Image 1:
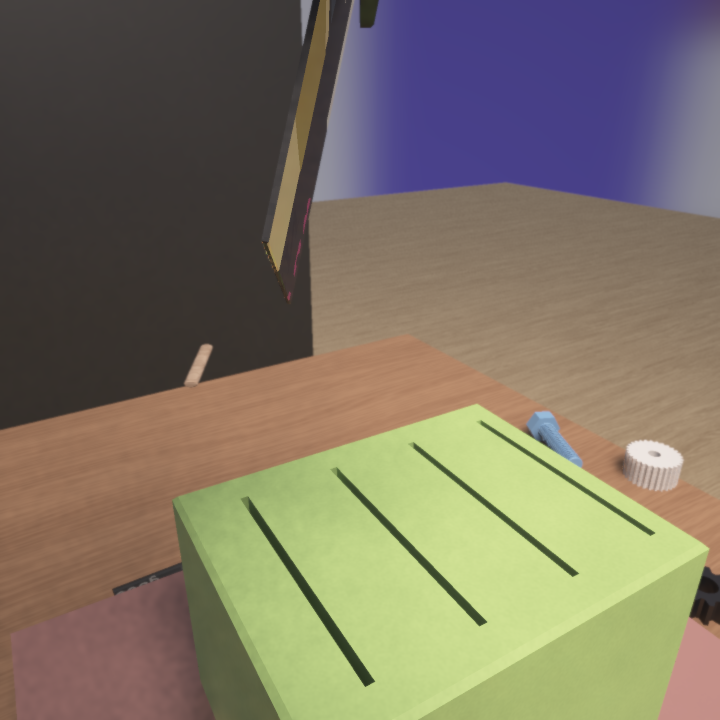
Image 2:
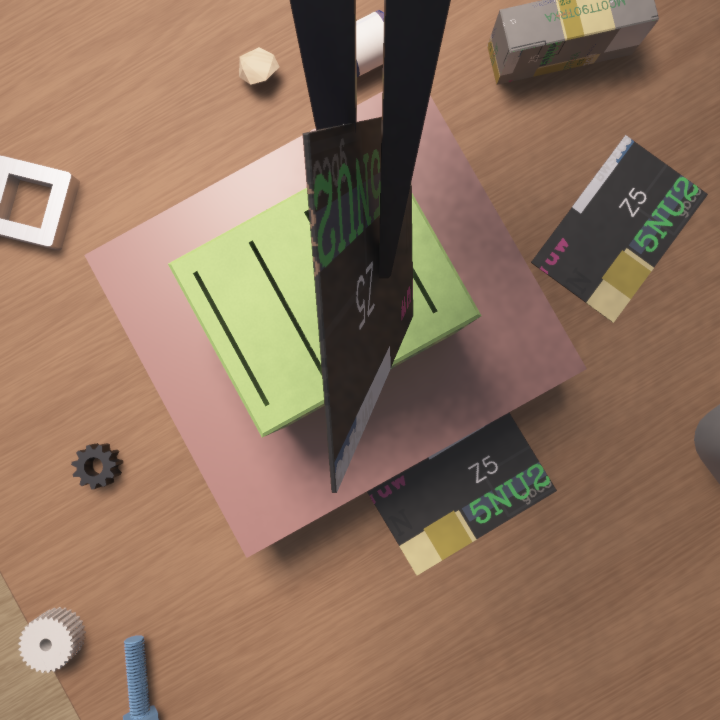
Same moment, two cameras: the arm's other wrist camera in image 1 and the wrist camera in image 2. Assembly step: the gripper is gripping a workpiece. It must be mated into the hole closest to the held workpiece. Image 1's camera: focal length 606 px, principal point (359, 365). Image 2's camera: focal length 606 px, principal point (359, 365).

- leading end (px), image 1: (279, 281)
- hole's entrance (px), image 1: (295, 573)
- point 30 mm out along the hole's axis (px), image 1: (287, 438)
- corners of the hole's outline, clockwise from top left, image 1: (240, 499), (248, 497), (373, 679), (363, 684)
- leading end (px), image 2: (410, 220)
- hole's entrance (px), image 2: (398, 246)
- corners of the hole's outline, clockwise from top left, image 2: (359, 182), (364, 180), (437, 310), (432, 312)
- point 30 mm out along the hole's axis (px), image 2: (403, 222)
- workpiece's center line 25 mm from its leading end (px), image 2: (394, 240)
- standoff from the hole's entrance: 55.6 mm
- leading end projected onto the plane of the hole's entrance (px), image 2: (399, 263)
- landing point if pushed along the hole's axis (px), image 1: (295, 550)
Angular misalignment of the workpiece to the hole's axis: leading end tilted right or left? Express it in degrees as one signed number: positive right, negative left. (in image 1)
-15
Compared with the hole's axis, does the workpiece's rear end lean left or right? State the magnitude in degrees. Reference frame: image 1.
15° right
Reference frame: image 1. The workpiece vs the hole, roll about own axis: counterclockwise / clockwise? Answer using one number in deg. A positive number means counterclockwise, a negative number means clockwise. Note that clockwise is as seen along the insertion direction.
-29
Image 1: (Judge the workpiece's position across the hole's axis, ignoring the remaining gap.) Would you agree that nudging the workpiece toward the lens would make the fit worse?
No
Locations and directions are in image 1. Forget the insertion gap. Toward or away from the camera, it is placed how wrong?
Too far away from the camera
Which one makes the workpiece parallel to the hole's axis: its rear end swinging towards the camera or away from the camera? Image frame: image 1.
towards
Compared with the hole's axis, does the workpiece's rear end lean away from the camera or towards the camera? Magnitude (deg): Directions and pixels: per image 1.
25° away
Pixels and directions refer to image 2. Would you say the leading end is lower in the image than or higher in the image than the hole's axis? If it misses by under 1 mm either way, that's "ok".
lower
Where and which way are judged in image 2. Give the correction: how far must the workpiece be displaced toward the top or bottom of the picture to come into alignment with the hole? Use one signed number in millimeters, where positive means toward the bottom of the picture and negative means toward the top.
-6.5 mm
